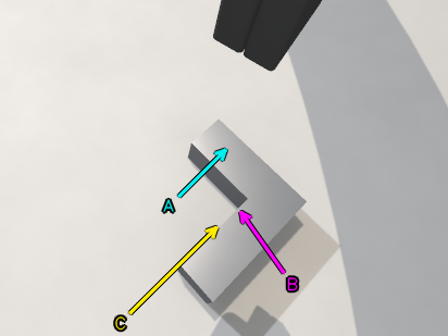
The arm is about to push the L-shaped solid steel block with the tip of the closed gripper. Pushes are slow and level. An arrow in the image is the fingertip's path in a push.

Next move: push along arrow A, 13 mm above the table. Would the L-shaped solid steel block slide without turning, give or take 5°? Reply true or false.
false
